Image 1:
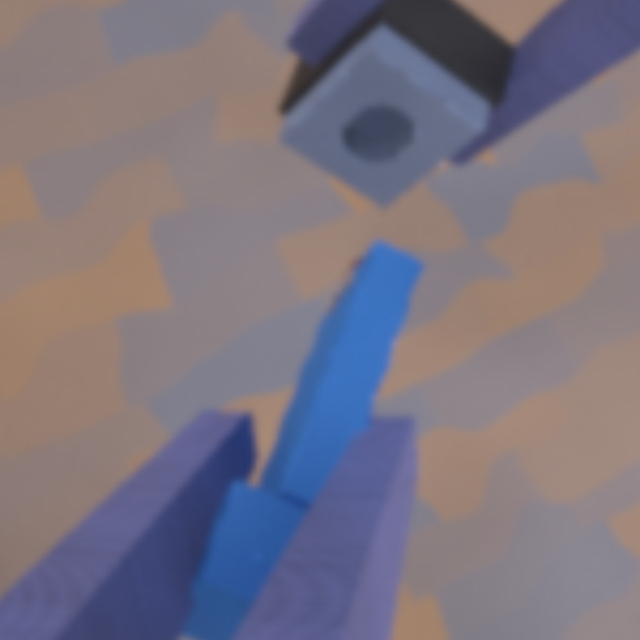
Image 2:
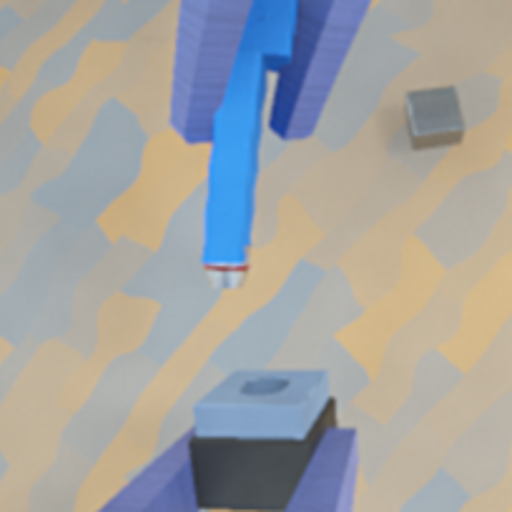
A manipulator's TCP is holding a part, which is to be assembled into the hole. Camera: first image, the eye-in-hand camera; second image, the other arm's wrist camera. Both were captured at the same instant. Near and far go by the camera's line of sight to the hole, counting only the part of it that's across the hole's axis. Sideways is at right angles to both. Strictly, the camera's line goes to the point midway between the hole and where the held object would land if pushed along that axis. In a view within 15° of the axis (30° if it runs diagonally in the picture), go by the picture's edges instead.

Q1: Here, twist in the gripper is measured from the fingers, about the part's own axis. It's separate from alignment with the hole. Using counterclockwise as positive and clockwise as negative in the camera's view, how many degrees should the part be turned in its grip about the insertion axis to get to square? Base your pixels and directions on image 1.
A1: +32°

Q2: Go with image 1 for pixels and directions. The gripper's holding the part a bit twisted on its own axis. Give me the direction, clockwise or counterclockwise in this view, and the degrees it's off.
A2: Clockwise, 32°

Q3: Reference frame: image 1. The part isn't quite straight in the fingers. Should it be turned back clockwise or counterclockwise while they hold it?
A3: It should be turned back counterclockwise, 32 degrees.

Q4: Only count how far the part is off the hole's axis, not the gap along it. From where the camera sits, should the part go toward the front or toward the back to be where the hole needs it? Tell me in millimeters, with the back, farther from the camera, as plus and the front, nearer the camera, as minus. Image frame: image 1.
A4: -6.9 mm

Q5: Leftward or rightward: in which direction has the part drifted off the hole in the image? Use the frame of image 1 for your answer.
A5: Rightward

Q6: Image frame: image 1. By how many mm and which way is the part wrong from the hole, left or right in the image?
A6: 6.4 mm right

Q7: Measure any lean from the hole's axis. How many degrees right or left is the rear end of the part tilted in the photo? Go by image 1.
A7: 5° left.

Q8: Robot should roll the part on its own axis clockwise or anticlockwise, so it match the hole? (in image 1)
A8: clockwise

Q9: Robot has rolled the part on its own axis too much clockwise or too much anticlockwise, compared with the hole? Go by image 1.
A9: anticlockwise

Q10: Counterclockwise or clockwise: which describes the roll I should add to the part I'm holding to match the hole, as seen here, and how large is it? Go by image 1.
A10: Clockwise, 13°.
